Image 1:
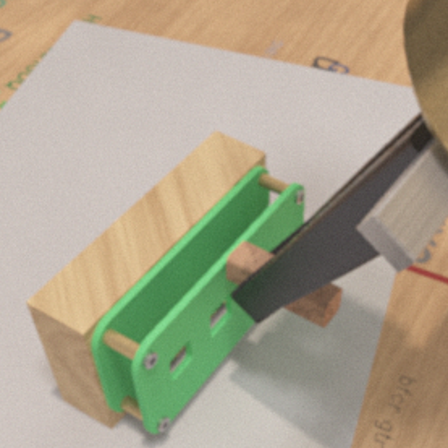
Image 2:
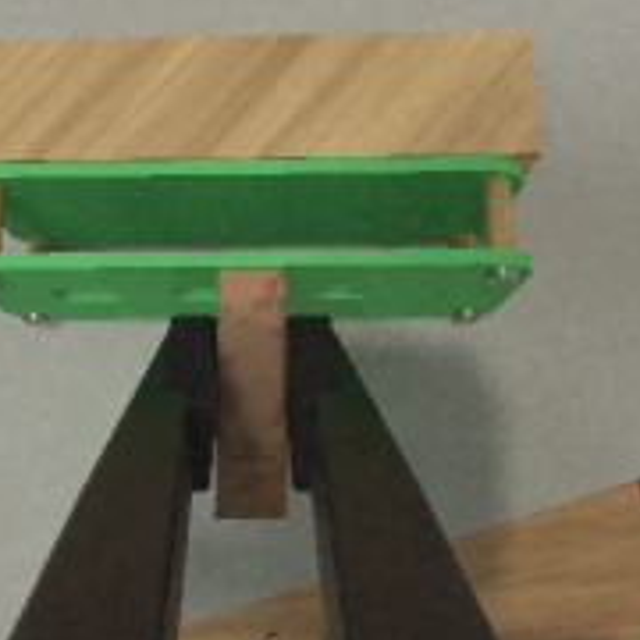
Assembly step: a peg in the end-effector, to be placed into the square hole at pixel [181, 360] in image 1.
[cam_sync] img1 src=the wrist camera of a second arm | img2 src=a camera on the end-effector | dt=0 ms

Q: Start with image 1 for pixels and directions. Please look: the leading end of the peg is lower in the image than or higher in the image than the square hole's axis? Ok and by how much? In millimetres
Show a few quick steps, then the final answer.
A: Tip at [236, 260], square hole at [181, 360]
Gap along the axis ≈ 1.2 mm
Pushed straight in, it lands at [233, 258]
Its miss has a component of 114.1 px up in the image
Scale that way ≈ 3.04 px/mm
Offset = 114.1 / 3.04 = 37.5 mm
Answer: Higher, 37.5 mm
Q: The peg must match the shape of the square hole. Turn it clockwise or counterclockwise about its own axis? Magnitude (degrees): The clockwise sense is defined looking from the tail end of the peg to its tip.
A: Counterclockwise, 2°
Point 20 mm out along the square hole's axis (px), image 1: [231, 388]
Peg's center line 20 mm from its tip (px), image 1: [287, 285]
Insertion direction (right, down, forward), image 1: [-0.86, -0.44, 0.27]
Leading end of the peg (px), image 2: [251, 275]
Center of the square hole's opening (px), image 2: [85, 295]
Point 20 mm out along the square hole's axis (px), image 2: [79, 407]
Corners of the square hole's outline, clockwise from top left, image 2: [47, 289], [111, 288], [121, 300], [61, 301]
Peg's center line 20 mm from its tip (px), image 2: [251, 402]
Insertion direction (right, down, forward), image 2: [0.00, -0.94, 0.33]
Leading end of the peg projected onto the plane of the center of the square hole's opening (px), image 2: [251, 268]
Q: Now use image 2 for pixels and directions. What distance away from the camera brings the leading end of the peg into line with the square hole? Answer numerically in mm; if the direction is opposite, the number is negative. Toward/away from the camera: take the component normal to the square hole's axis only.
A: 24.6
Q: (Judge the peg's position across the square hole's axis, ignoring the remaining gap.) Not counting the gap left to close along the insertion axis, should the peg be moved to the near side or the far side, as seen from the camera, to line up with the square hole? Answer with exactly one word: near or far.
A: far
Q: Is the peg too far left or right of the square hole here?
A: right
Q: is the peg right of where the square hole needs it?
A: yes
